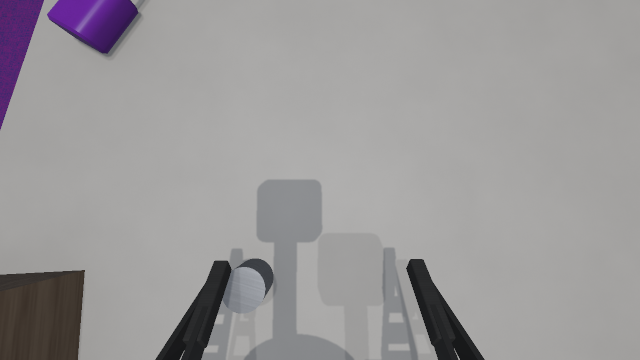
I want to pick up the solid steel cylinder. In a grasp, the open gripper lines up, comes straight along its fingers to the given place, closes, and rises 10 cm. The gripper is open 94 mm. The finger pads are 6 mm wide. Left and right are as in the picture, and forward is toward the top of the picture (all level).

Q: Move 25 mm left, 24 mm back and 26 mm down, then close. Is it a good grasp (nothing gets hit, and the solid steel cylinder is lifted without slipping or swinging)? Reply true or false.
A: false

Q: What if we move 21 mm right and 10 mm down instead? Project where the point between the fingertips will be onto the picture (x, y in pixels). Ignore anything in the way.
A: [354, 260]

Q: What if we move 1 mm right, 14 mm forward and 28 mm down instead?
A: [319, 232]
